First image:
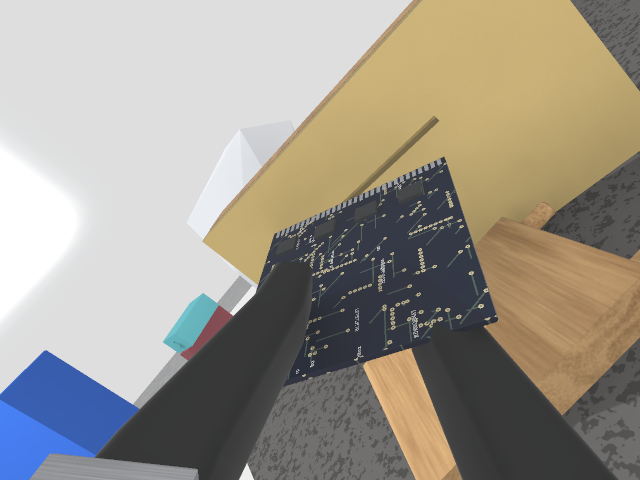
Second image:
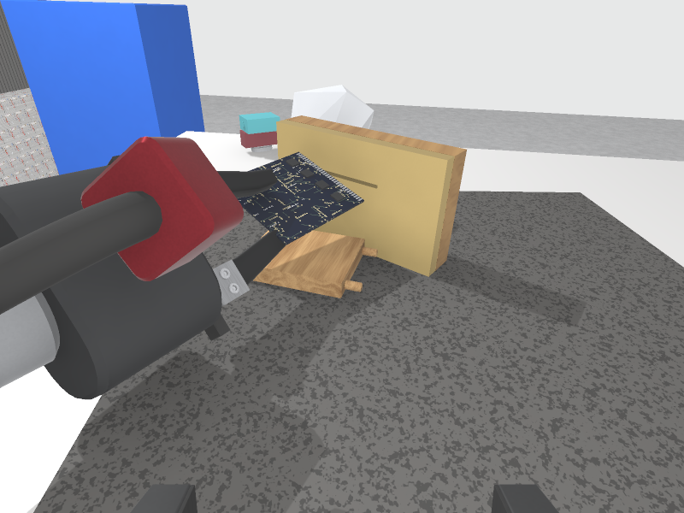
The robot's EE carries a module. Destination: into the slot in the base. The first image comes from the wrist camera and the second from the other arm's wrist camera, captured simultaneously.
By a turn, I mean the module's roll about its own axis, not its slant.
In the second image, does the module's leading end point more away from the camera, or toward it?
away
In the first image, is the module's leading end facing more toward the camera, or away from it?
away
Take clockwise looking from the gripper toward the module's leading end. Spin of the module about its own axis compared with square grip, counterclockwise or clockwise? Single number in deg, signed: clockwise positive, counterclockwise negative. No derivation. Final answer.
-31
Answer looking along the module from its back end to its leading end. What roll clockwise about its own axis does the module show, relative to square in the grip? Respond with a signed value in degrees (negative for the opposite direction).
-31
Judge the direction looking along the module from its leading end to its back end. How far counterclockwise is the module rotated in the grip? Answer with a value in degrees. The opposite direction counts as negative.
-31
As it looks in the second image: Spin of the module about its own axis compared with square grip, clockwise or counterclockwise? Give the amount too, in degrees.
31° counterclockwise
